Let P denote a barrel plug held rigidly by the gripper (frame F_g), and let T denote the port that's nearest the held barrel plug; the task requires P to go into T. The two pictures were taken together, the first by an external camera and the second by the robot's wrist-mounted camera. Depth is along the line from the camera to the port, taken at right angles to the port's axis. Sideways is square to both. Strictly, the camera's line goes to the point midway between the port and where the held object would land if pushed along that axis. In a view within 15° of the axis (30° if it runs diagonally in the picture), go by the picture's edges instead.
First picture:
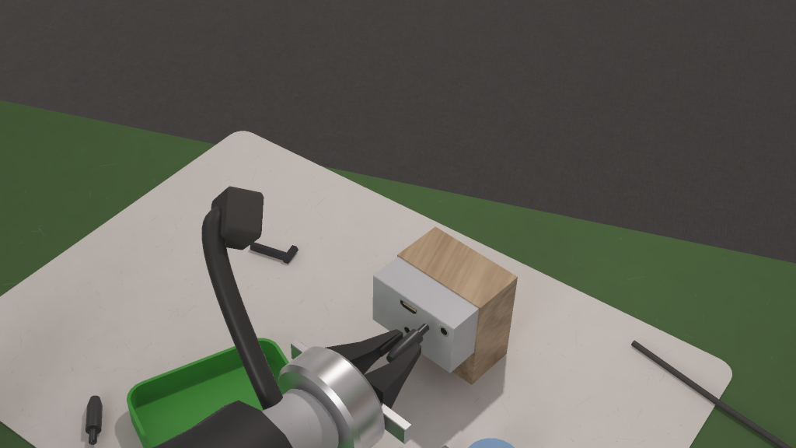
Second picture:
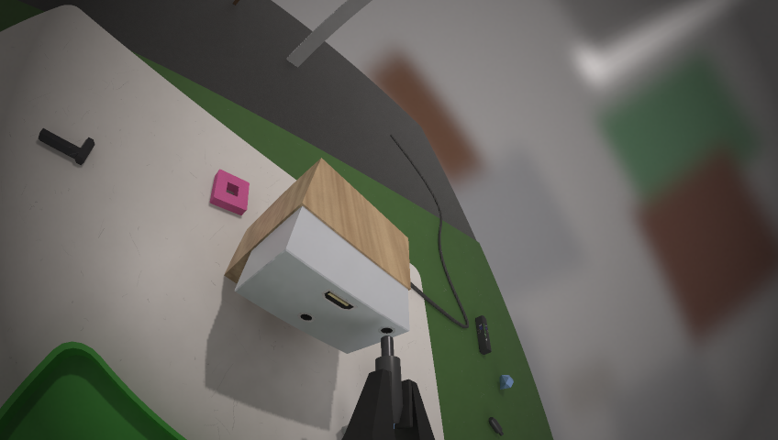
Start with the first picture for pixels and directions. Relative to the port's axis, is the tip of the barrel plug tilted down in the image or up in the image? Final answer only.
Up
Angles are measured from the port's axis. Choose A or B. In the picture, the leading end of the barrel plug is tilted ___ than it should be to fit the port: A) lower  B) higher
B
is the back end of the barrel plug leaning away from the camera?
no
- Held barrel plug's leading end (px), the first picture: [426, 326]
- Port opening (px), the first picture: [443, 331]
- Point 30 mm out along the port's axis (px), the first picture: [414, 356]
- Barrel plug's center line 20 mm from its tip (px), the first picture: [408, 343]
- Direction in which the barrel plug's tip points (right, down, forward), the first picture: [0.62, -0.51, 0.59]
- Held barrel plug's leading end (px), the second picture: [386, 337]
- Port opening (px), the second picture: [386, 330]
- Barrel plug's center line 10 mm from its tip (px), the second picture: [387, 357]
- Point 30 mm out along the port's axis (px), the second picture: [385, 388]
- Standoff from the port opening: 9.1 mm
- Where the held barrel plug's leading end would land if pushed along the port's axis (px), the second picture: [387, 319]
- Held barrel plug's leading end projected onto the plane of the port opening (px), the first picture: [435, 318]
